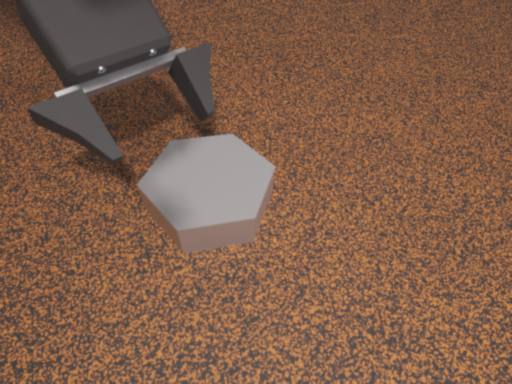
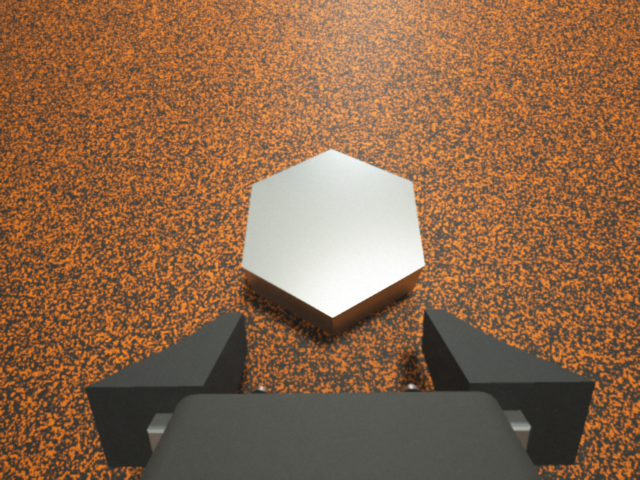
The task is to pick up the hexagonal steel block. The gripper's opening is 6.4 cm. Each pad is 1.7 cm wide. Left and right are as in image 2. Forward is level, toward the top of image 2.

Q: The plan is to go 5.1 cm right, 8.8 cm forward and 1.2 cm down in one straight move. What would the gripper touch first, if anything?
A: The hexagonal steel block
